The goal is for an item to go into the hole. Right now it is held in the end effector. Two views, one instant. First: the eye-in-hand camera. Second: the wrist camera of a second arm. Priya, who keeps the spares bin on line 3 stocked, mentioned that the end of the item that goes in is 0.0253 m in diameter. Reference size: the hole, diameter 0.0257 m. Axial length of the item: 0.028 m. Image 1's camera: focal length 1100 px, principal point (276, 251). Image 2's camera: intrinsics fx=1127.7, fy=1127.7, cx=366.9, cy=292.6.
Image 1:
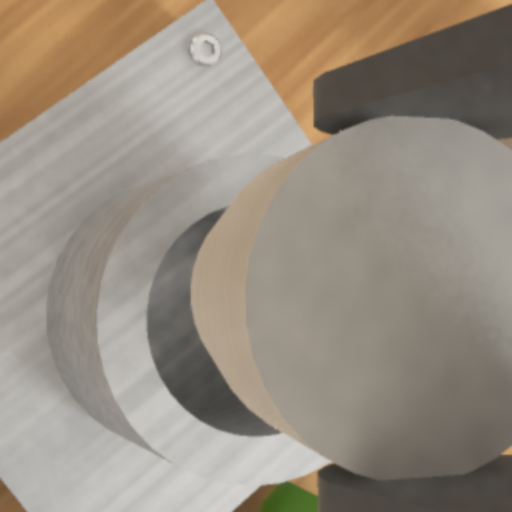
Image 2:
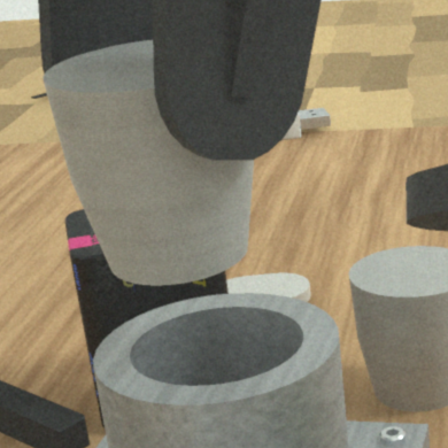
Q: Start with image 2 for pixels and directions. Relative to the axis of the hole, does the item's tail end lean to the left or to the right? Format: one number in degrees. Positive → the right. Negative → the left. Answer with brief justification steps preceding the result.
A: Leading end at (179, 255)
20 mm back along its center line: (156, 121)
If it were straight, that would be at (159, 119)
The difference has a component of 3.9 px to the left
At about 7.45 px/mm, that's 3.9 / 7.45 = 0.5 mm
Its tail end leans asin(0.5 / 20) = 1° that way, so its leading end points to the right
=> -1
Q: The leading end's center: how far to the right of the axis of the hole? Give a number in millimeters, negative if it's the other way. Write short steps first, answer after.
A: Leading end at (179, 255), hole at (217, 343)
Gap along the axis ≈ 14.2 mm
Pushed straight in, it lands at (192, 343)
Its miss has a component of 24.4 px to the left
Scale that way ≈ 6.82 px/mm
Offset = 24.4 / 6.82 = 3.6 mm
=> -3.6
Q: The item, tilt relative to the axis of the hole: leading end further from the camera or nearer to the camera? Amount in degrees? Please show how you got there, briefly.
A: If it were straight, the item would be seen about 69° from end-on
It's seen about 67° from end-on
Its tail end leans 69 - 67 = 2° nearer to the camera, so its leading end points further from the camera
=> 2° further
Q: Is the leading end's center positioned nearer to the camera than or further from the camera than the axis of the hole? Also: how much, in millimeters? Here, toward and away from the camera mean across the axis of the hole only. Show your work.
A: Image 2: leading end at (179, 255), hole at (217, 343)
Image 1: leading end at (289, 292), hole at (260, 318)
Let g be the gap along the axis, d the offset away from image 2's camera, and s the offset to the right in image 2
s ≈ -3.6 mm
In image 2 it looks 13.3 mm out along the axis: 0.9 g + 0.44 d + 0.01 s = 13.3
In image 1 it looks -2.8 mm across the axis (down is positive): -0.9 d + 0.44 s = -2.8
Solving: g = 14.2 mm, d = 1.4 mm
=> 1.4 mm further
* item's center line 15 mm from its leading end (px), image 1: (350, 295)
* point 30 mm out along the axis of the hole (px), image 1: (386, 327)
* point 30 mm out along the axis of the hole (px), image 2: (190, 148)
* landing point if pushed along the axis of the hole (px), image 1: (239, 291)
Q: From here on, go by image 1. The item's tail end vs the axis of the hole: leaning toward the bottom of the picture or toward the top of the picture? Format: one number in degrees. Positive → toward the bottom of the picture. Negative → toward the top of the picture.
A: 1
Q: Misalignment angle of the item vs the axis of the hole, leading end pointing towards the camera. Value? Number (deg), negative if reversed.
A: -2
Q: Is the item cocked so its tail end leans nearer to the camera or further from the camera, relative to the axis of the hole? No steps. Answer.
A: nearer
